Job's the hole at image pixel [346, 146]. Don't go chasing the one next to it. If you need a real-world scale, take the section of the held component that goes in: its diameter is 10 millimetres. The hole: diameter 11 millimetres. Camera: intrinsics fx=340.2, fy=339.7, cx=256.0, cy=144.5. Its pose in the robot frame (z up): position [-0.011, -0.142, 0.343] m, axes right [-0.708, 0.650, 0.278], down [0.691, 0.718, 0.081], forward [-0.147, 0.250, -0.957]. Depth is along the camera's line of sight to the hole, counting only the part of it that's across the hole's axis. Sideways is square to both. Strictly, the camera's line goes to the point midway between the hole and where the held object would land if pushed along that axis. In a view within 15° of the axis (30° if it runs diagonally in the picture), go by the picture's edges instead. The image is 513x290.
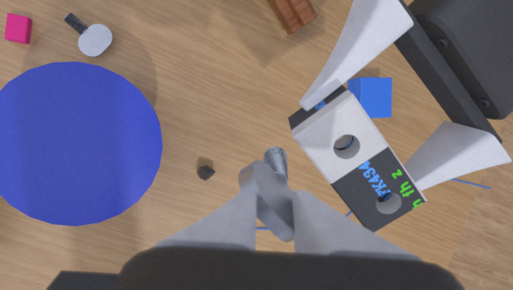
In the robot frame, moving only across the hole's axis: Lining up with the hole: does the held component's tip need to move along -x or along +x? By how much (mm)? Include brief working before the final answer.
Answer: Move right ≈ 28.9 mm, along [-0.87, 0.33, 0.37]
Move farther from the camera ≈ 7.2 mm, along [0.30, 0.95, -0.13]
x: 28.9 × -0.87 + 7.2 × 0.3 = -23.0 mm
Answer: 23.0 mm -x

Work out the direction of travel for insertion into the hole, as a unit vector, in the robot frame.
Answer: [-0.39, 0.00, -0.92]

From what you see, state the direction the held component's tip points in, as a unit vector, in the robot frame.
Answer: [-0.51, -0.11, -0.85]

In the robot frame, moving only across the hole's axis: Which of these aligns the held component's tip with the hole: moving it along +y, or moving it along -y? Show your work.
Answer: Move right ≈ 28.9 mm, along [-0.87, 0.33, 0.37]
Move farther from the camera ≈ 7.2 mm, along [0.30, 0.95, -0.13]
y: 28.9 × 0.33 + 7.2 × 0.95 = 16.4 mm
Answer: +y

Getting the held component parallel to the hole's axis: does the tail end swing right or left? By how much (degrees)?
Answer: 6° right

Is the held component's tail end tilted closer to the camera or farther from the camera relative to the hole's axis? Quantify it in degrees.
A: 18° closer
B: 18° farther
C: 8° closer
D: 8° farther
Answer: D

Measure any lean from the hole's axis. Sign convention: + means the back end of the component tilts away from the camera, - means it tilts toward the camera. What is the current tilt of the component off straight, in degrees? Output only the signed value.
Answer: +8
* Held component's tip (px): (275, 155)
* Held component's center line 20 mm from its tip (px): (274, 184)
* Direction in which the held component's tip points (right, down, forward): [0.06, -0.50, 0.86]

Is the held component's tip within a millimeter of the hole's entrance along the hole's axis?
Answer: Yes
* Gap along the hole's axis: 1.0 mm
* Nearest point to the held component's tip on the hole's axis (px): (347, 147)
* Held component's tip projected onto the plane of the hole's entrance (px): (275, 155)
